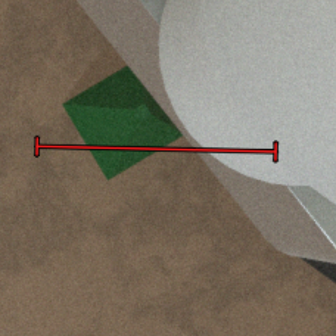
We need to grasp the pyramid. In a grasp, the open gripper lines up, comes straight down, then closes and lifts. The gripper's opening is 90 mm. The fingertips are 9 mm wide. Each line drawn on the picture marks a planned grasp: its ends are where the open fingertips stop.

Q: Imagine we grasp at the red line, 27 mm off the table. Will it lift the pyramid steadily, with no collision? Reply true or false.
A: false
